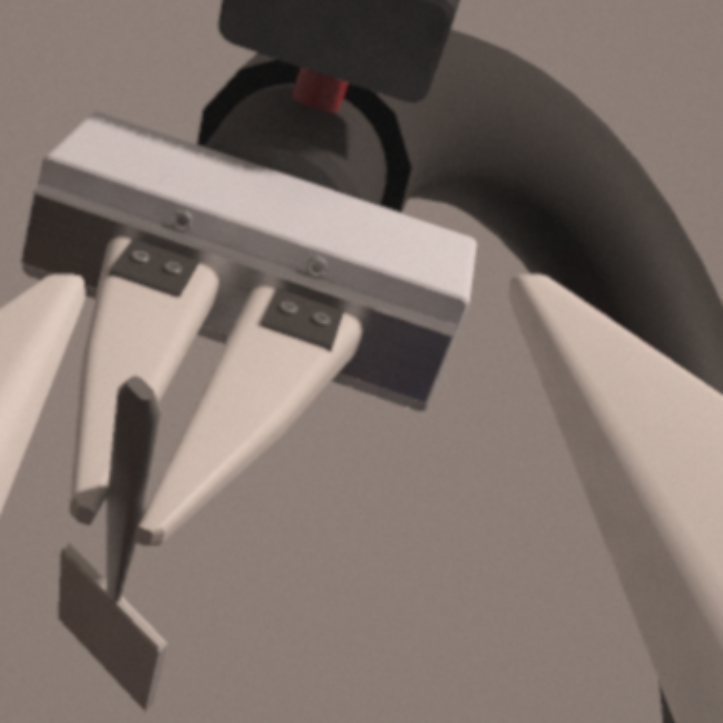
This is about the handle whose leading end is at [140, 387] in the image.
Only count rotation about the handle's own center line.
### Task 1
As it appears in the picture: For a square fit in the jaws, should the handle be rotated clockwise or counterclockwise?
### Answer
Counterclockwise

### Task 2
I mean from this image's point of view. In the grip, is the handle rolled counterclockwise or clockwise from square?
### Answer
Clockwise

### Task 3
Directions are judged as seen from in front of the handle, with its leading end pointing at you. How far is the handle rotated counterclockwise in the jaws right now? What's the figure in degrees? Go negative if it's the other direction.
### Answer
-25.9

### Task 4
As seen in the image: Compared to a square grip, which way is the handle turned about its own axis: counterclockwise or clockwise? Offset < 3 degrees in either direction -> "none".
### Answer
Clockwise
